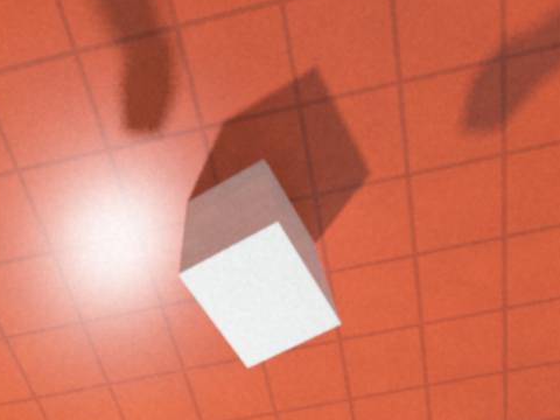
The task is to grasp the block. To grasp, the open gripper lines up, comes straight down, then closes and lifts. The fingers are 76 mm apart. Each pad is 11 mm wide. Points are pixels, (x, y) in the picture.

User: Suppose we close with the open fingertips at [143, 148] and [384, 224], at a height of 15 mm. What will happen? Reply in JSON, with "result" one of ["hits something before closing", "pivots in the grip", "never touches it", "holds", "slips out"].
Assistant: {"result": "slips out"}
